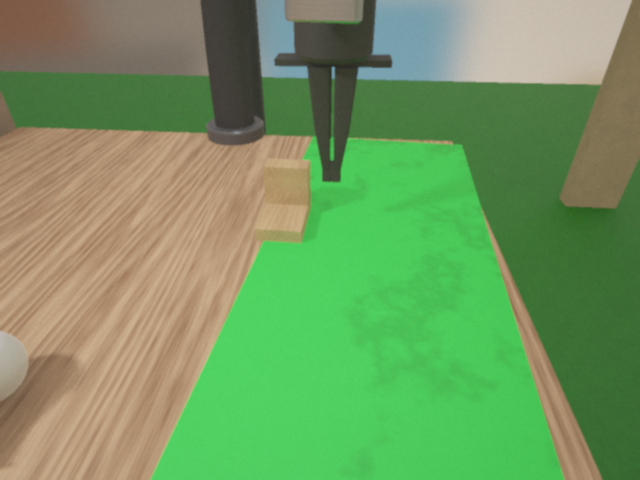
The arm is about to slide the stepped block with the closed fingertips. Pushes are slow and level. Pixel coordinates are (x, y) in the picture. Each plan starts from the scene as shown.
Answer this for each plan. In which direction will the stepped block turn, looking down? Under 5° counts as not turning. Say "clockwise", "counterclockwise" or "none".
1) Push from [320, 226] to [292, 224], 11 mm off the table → clockwise
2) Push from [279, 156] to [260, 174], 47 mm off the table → counterclockwise
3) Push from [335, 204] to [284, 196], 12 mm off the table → counterclockwise
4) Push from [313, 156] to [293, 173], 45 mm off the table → none
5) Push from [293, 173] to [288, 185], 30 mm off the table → none
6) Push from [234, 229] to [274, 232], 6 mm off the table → counterclockwise
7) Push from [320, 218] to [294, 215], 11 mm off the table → clockwise
